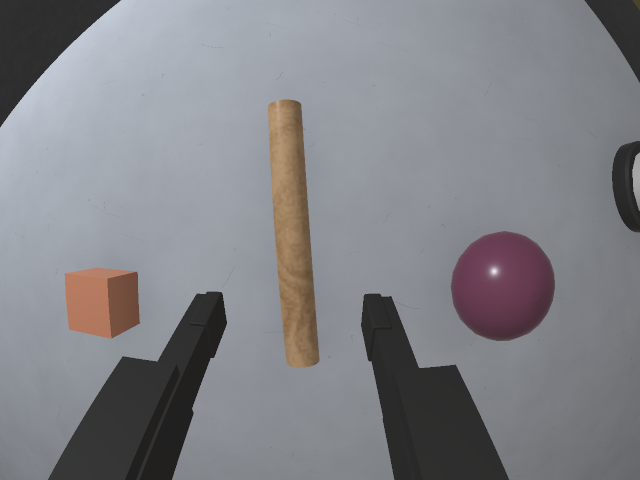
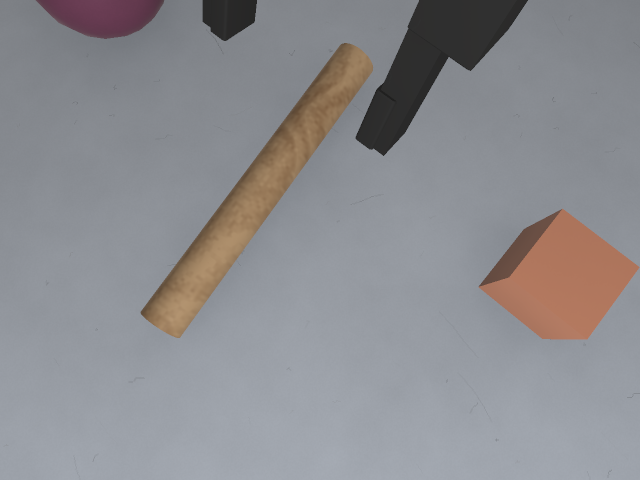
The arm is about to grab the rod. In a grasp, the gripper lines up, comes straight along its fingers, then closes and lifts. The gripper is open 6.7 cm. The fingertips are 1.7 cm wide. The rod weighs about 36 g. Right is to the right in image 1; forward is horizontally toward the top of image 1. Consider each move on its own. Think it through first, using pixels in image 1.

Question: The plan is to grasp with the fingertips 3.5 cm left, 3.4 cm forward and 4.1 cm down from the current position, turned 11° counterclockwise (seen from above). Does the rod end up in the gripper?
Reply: Open fingertips: (189, 249) and (293, 228)
Their height above the table: 1.6 cm
Way in: a finger hits the rod at (298, 247).
Answer: No.

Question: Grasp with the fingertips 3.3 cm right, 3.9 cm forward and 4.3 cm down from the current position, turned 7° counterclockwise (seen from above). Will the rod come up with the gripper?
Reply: Open fingertips: (296, 236) and (404, 224)
Their height above the table: 1.4 cm
Way in: a finger hits the rod at (293, 258).
Answer: No

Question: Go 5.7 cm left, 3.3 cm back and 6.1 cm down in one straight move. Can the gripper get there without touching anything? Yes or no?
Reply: Path of the gripper's tip: (292, 310) to (217, 333)
Height above the table: 5.6 cm to -0.5 cm
After 4.7 cm, a finger hits the rod at (304, 338).
Answer: No

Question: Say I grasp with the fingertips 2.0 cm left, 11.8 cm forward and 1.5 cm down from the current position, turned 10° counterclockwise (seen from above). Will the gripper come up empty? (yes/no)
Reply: Open fingertips: (203, 101) and (319, 78)
Their height above the table: 4.2 cm
Way in: clear.
Between the pads: nothing. They close 1.9 cm short of it.
Answer: yes

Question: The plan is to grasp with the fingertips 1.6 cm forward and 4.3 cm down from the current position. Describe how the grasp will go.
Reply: Open fingertips: (243, 267) and (352, 268)
Their height above the table: 1.3 cm
Way in: clear.
The fingers overlap it by 1.2 cm from their tips.
Width at the pads: 2.1 cm
Once gripped, the pads press on it about 10° from head-on.
Weight: about 36 g
Center of mass: (292, 233)
The pads can hold that.
Answer: It's held firmly, and lifts cleanly.

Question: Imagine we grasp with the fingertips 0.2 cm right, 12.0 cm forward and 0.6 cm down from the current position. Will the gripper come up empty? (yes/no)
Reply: Open fingertips: (236, 79) and (362, 78)
Their height above the table: 5.1 cm
Way in: clear.
Between the pads: nothing. They close 7.7 cm to the side of it.
Answer: yes
